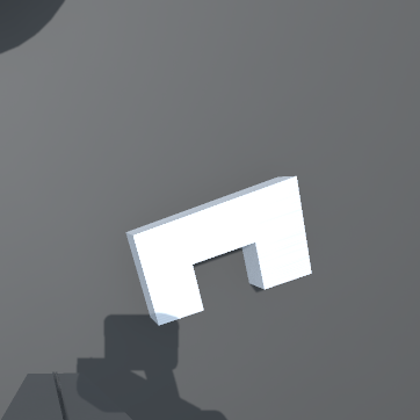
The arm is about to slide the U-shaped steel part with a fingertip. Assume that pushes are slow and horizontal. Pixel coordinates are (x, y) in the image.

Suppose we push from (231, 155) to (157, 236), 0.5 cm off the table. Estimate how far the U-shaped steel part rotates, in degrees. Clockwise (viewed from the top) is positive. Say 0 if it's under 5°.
-16
